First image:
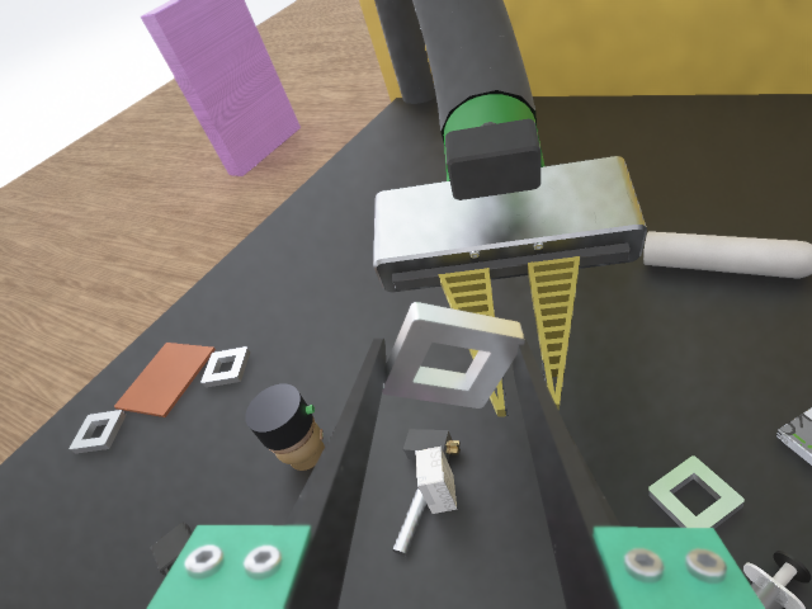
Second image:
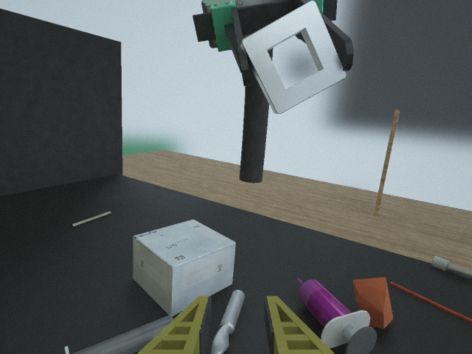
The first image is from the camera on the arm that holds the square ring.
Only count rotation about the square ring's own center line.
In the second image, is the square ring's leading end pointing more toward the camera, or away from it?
toward
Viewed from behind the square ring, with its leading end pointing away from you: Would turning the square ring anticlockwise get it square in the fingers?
yes
